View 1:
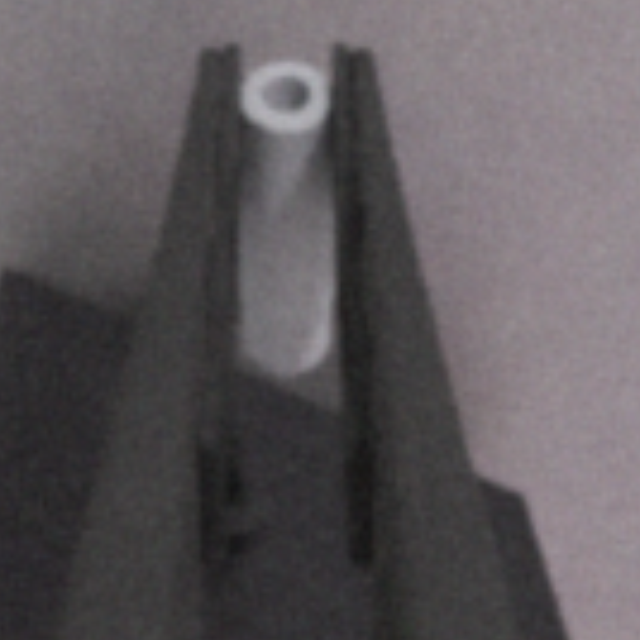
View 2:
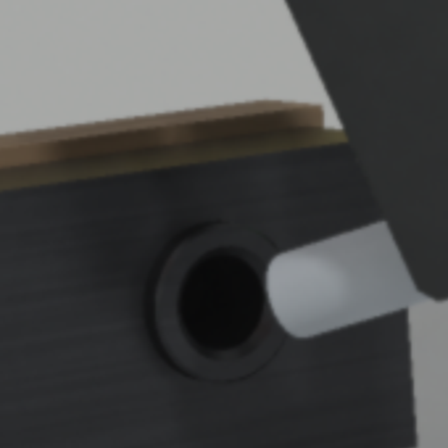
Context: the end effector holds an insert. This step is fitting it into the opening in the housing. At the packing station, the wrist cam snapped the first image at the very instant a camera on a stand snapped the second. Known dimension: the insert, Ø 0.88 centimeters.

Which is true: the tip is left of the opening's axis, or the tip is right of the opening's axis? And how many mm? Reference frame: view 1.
Right, 2.2 mm
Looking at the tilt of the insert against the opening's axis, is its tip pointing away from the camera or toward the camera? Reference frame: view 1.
Away
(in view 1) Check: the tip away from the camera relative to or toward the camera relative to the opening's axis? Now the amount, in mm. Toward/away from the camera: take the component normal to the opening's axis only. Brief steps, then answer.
View 1: tip at (286, 333), opening at (202, 454)
View 2: tip at (293, 295), opening at (227, 303)
Let g be the gap along the axis, d the offset away from view 1's camera, and s the offset to the right in view 1
s ≈ 2.2 mm
In view 1 it looks 12.5 mm out along the axis: 0.84 g + 0.55 d = 12.5
In view 2 it looks -2.1 mm across the axis (down is positive): 1.0 d - 0.02 s = -2.1
Solving: g = 16.2 mm, d = -2.1 mm
Final answer: Toward, 2.1 mm
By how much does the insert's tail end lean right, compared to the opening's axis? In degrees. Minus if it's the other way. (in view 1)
-19
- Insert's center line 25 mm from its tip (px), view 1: (286, 130)
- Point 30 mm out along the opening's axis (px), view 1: (331, 189)
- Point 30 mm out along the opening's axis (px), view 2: (380, 334)
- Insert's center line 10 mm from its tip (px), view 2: (374, 270)
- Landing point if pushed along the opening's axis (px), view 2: (213, 280)
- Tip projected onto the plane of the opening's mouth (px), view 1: (214, 480)
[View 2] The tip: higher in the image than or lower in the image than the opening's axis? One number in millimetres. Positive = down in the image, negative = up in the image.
-2.1
